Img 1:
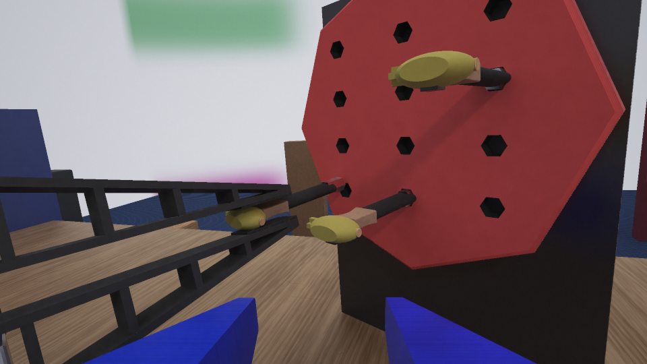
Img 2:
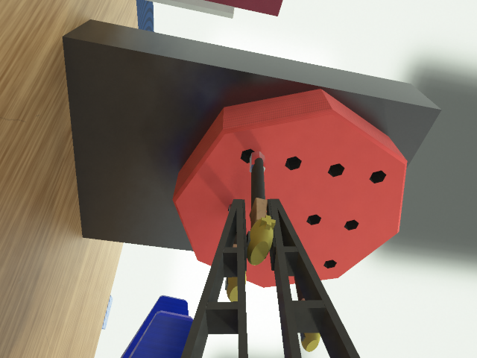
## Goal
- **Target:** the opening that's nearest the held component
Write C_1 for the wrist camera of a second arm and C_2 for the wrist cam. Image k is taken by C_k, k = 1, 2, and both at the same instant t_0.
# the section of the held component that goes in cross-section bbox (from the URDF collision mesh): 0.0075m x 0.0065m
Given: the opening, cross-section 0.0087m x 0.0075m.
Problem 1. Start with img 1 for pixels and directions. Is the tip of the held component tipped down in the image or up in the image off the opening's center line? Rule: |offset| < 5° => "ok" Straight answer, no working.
ok
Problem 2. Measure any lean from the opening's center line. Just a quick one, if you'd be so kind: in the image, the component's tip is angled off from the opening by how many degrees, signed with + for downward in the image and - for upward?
-2°
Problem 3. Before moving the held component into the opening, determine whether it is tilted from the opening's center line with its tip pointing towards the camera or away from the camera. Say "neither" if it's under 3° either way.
neither
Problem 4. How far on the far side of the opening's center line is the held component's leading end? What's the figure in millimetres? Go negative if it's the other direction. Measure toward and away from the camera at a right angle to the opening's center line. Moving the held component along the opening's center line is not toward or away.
0.1
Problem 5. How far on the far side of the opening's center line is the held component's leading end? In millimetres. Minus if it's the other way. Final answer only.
0.1
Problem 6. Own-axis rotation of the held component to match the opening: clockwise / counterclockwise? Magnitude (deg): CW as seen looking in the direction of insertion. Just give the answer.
counterclockwise, 3°
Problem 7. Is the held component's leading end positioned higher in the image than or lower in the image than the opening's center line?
higher
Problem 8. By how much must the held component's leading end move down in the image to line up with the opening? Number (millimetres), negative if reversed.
3.9
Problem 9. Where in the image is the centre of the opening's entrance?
[345, 190]
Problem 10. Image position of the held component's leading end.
[340, 183]
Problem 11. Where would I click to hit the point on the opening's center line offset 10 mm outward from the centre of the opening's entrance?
[332, 194]
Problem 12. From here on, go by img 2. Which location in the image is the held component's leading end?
[257, 157]
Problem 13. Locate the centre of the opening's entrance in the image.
[248, 156]
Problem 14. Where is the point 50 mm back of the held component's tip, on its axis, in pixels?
[258, 229]
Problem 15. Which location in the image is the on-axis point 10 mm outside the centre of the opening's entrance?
[249, 167]
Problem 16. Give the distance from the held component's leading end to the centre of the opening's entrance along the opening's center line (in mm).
1.8 mm
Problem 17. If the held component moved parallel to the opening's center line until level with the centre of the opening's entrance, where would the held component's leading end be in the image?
[256, 155]
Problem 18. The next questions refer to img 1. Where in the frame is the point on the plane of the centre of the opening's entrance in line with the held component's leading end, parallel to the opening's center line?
[342, 182]
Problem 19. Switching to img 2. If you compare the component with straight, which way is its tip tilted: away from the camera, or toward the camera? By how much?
Away from the camera, 2 degrees
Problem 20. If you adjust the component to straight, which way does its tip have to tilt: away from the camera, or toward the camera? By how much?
Toward the camera, 2 degrees
